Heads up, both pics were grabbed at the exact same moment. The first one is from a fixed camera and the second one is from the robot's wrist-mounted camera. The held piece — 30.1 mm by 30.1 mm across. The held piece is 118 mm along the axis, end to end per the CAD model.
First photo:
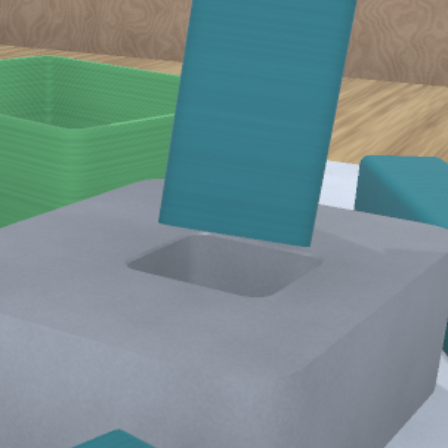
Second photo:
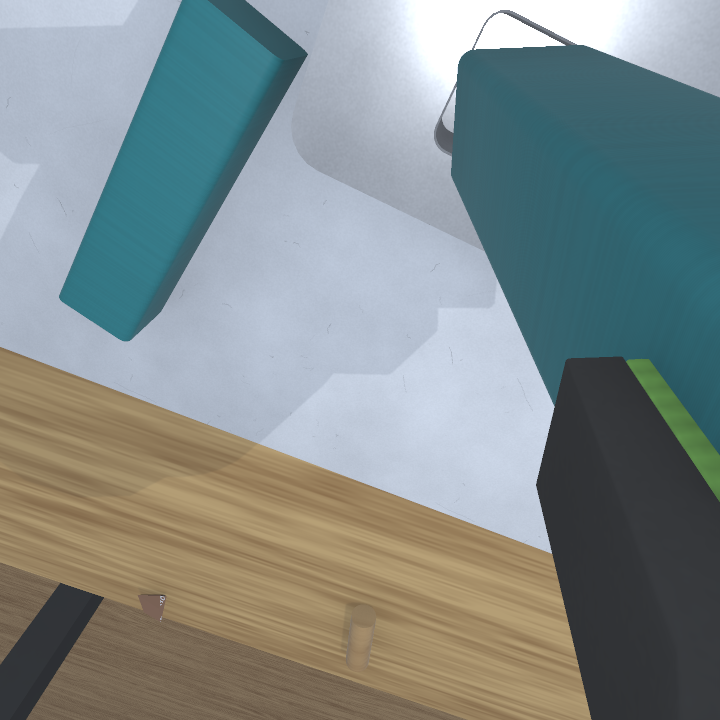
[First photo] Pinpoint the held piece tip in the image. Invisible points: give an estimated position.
x=235, y=228
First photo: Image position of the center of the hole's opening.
x=225, y=261
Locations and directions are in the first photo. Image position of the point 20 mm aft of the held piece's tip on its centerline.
x=251, y=131
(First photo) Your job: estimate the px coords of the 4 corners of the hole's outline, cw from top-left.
x=118, y=264, x=196, y=230, x=328, y=258, x=261, y=299
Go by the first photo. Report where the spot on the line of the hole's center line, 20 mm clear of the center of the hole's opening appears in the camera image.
x=233, y=167
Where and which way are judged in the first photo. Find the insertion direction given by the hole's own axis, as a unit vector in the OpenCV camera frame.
[-0.03, 0.92, 0.39]
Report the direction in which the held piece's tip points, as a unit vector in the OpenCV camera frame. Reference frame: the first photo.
[-0.14, 0.96, 0.23]
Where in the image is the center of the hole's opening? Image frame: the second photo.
x=519, y=108
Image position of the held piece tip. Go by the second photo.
x=517, y=119
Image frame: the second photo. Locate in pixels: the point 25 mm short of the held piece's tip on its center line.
x=548, y=150
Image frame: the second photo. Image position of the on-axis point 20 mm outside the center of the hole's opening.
x=525, y=121
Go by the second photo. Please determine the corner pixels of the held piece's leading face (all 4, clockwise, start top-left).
x=458, y=50, x=595, y=44, x=569, y=180, x=450, y=185
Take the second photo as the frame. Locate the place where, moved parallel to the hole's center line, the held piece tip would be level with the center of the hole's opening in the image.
x=515, y=115
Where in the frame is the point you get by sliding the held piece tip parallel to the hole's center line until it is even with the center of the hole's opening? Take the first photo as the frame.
x=232, y=262
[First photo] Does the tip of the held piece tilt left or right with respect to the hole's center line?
left
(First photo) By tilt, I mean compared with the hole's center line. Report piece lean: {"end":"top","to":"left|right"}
{"end":"top","to":"right"}
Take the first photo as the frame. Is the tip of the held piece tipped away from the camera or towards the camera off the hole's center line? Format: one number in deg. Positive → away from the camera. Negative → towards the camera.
-11
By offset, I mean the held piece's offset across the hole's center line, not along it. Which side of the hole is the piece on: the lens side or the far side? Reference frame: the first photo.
the lens side
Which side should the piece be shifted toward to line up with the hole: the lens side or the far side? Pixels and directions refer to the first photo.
the far side
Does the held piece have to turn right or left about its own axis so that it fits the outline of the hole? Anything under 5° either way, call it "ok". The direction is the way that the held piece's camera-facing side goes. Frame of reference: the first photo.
left
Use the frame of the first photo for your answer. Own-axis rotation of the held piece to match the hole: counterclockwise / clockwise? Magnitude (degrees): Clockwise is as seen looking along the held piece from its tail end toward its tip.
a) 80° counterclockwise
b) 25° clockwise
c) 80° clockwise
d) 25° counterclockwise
b
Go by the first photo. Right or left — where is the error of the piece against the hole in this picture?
Right
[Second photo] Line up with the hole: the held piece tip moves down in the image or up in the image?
up
